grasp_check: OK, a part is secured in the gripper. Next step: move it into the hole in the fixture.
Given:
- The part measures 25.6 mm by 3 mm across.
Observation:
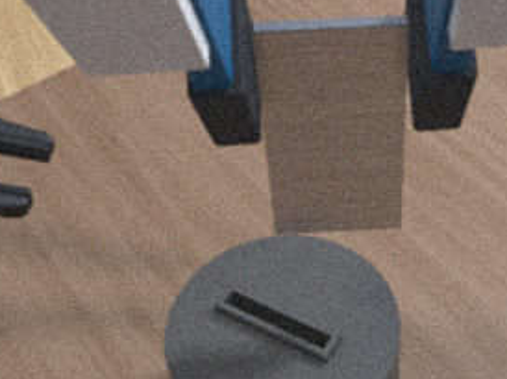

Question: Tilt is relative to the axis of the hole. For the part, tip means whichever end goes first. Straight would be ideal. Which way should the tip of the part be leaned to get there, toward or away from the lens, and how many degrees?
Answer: Away from the lens, 2°
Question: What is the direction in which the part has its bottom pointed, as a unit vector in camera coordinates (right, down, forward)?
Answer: [0.02, 0.71, 0.70]
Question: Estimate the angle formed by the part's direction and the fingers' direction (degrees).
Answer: 30 degrees
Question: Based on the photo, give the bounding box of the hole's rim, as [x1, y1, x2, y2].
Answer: [222, 290, 332, 349]
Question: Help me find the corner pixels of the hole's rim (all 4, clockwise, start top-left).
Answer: (232, 290), (332, 336), (323, 349), (222, 302)
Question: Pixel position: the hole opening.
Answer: (276, 318)
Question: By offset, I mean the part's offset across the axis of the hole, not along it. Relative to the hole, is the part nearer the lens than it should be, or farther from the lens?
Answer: Farther
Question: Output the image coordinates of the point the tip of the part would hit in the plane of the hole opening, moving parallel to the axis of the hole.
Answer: (342, 297)
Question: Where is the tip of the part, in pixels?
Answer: (337, 226)
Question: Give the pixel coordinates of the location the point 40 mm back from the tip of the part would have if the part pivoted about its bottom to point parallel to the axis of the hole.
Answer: (327, 75)
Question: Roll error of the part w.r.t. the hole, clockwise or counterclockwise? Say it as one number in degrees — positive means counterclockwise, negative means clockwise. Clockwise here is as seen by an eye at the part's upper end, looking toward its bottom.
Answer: 32
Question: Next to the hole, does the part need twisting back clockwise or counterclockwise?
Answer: clockwise
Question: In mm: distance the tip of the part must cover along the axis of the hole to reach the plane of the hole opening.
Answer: 25.0 mm
